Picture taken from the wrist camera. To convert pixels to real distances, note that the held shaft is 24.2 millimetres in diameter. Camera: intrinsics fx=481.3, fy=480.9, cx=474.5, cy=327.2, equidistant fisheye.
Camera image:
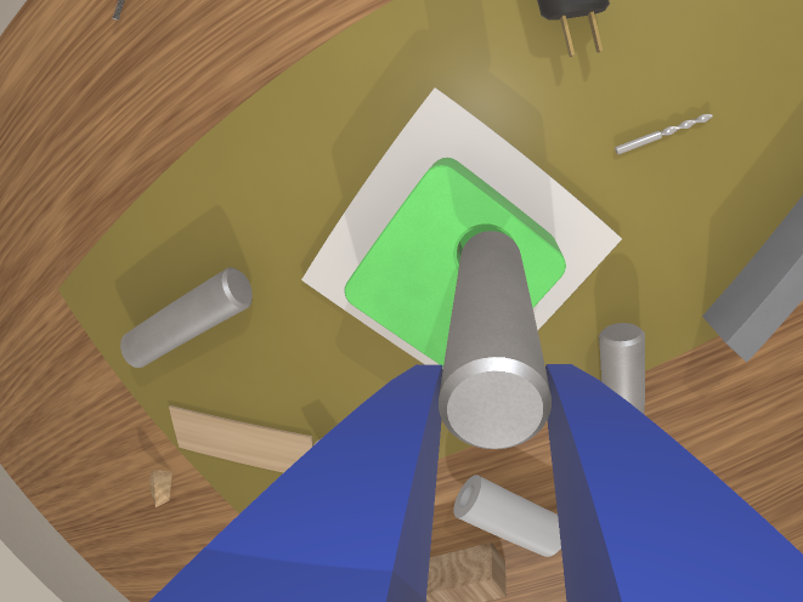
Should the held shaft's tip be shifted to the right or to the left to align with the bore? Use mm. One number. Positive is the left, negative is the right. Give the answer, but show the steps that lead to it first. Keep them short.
Tip at (490, 258), bore at (485, 255)
Gap along the axis ≈ 9.6 mm
Pushed straight in, it lands at (490, 251)
Its miss has a component of 5.1 px to the right
Scale that way ≈ 2.38 px/mm
Offset = 5.1 / 2.38 = 2.1 mm
=> 2.1

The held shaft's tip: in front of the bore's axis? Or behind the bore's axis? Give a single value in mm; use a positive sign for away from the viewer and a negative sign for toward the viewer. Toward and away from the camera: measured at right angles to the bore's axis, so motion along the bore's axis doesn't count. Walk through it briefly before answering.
Tip at (490, 258), bore at (485, 255)
Gap along the axis ≈ 9.6 mm
Pushed straight in, it lands at (490, 251)
Its miss has a component of 3.5 px toward the viewer
Scale that way ≈ 2.26 px/mm
Offset = 3.5 / 2.26 = 1.5 mm
=> -1.5

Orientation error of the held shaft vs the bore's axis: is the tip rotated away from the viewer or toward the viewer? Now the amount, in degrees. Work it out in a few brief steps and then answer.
If it were straight, the held shaft would be seen about 18° from end-on
It's seen about 18° from end-on
Its tail end leans 18 - 18 = 0°
=> 0°

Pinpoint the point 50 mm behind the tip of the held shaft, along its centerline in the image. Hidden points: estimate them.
(492, 309)

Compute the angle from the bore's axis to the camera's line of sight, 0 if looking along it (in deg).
18°

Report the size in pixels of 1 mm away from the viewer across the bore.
2.3

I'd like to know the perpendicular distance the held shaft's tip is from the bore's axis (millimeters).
2.6 mm
